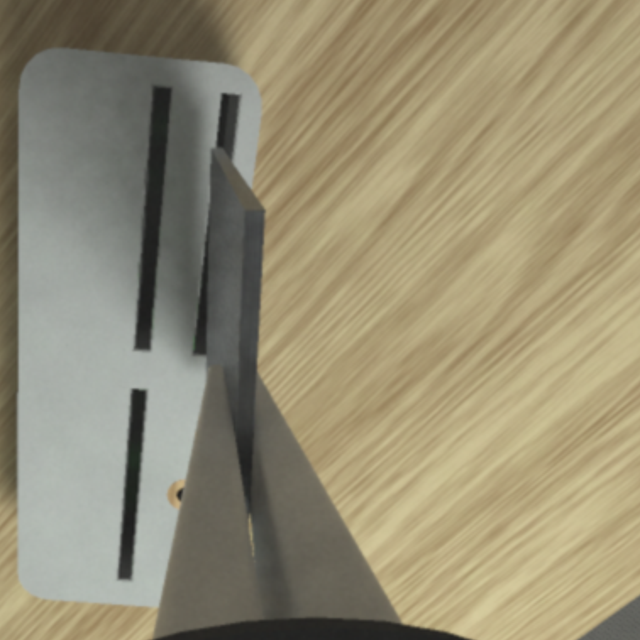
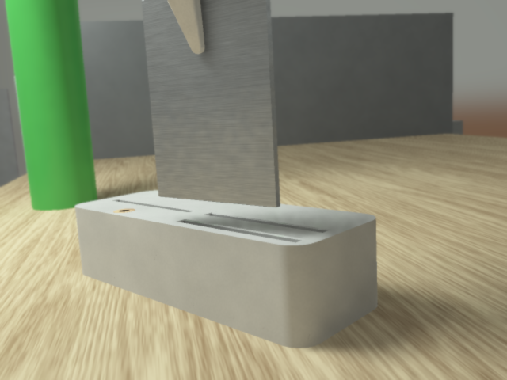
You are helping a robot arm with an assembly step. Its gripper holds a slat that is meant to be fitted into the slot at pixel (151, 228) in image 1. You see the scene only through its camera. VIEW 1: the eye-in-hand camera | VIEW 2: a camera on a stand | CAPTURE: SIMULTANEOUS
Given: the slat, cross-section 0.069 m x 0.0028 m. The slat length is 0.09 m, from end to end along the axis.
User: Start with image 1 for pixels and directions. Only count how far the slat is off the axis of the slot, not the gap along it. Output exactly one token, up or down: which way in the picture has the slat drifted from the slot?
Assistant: down
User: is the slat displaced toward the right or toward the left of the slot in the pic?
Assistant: toward the right
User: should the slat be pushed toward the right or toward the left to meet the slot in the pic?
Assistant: toward the left
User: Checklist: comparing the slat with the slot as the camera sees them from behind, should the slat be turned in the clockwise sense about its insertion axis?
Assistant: Yes
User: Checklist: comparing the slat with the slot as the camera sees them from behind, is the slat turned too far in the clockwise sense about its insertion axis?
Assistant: No
